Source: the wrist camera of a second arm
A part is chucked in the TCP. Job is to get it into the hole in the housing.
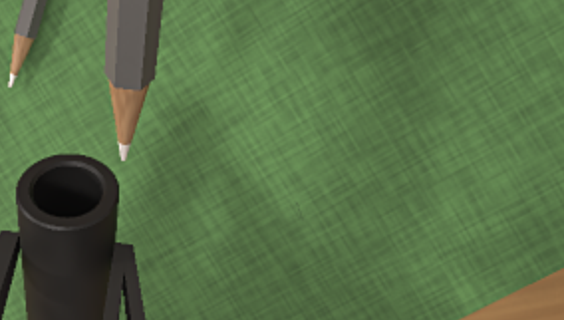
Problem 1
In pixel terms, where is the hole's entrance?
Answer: (68, 188)
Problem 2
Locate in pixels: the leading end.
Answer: (123, 159)
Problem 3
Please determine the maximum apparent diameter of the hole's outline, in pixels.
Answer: 70
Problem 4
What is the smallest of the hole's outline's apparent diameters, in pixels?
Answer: 52
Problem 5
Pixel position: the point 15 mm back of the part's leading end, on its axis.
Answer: (128, 97)
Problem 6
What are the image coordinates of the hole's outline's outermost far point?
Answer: (70, 163)
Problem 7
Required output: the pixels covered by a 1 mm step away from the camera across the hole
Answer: 4.1
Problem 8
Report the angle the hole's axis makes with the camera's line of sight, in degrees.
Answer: 42
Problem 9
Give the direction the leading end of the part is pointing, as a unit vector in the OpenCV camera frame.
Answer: [-0.10, 0.76, 0.65]
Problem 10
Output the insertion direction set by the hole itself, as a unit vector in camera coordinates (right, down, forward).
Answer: [-0.10, 0.76, 0.65]
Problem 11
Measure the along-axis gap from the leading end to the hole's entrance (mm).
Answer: 2.2
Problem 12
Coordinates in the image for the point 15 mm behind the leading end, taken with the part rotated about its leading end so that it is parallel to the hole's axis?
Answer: (128, 97)
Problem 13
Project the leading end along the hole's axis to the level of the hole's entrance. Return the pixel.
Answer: (122, 167)
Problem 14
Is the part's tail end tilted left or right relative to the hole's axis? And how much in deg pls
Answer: 0 degrees
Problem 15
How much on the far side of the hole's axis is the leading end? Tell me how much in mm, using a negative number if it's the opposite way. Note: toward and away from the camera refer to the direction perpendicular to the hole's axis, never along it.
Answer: 5.5
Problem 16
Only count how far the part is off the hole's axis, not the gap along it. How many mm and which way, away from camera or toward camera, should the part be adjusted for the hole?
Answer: 5.5 mm toward the camera.
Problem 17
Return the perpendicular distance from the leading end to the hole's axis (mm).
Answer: 11.5
